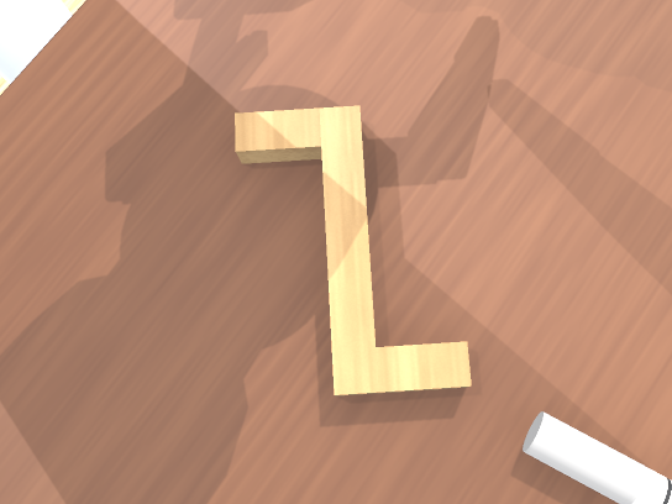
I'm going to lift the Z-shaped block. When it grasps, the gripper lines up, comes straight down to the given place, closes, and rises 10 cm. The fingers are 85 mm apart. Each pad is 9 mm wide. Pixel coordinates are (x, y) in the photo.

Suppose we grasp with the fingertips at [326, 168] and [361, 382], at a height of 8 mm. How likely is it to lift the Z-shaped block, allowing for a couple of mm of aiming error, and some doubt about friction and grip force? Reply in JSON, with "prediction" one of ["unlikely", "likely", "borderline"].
{"prediction": "unlikely"}
